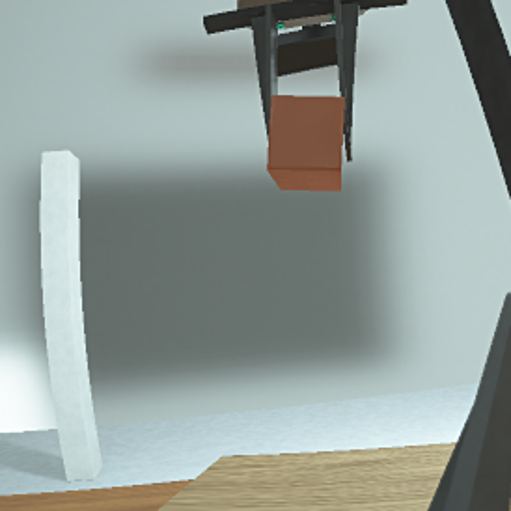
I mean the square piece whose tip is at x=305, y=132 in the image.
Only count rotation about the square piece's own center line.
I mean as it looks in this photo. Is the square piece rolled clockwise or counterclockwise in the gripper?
clockwise
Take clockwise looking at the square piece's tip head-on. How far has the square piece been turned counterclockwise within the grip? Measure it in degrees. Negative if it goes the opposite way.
-9
